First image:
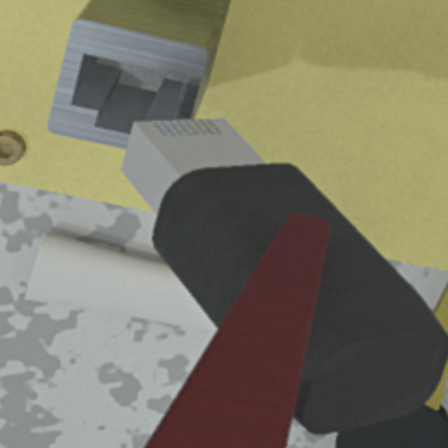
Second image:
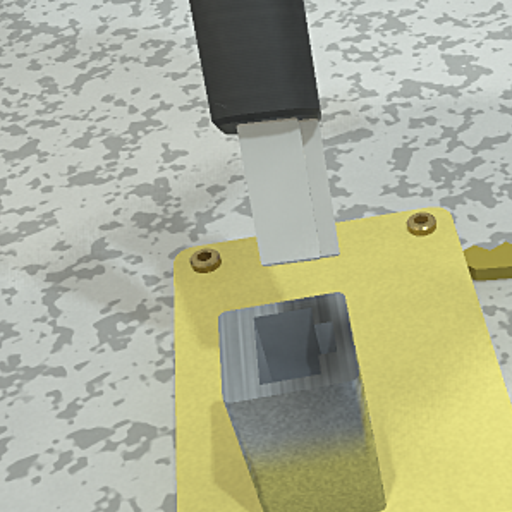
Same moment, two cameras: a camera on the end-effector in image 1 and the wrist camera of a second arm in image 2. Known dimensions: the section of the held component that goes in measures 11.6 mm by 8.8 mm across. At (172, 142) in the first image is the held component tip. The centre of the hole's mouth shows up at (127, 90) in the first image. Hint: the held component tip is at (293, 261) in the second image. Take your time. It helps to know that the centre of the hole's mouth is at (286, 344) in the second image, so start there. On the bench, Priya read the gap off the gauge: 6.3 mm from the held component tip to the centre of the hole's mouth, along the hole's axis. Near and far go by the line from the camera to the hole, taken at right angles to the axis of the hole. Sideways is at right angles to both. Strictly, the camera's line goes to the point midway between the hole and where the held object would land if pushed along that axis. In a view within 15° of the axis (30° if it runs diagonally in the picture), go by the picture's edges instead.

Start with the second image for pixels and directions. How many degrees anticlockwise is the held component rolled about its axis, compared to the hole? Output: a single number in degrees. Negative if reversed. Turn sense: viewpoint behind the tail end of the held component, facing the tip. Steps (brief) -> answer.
Across its tip, its midline runs from (255, 266) to (330, 256)
Matched to the hole, that would run from (255, 266) to (330, 256)
So it's rolled about 0°
Answer: 0

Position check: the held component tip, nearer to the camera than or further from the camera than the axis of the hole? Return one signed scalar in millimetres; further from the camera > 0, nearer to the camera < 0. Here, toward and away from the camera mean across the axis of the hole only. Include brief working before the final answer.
The second image: tip at (293, 261), hole at (286, 344)
The first image: tip at (172, 142), hole at (127, 90)
Let g be the gap along the axis, d the offset away from the second image's camera, and s the offset to the right in the second image
s ≈ 3.2 mm
In the second image it looks 9.2 mm out along the axis: 0.77 g + 0.64 d - 0.01 s = 9.2
In the first image it looks 7.5 mm across the axis (right is positive): 0.96 d + 0.28 s = 7.5
Solving: g = 6.3 mm, d = 6.9 mm
Answer: 6.9

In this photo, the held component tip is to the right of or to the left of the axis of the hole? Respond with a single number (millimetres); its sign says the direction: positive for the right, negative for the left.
3.2

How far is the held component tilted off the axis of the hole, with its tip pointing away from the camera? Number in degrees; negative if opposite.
-34
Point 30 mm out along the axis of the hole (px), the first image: (71, 196)
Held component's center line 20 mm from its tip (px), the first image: (248, 229)
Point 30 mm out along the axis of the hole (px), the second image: (220, 104)
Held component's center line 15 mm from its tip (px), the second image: (270, 125)
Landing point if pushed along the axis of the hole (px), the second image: (303, 303)
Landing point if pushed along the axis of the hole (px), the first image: (180, 122)

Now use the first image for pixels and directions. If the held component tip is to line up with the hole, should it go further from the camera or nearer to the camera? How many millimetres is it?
1.5 mm nearer

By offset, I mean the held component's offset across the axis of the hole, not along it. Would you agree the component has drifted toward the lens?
No

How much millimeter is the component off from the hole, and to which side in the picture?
7.4 mm to the right

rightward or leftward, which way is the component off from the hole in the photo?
rightward
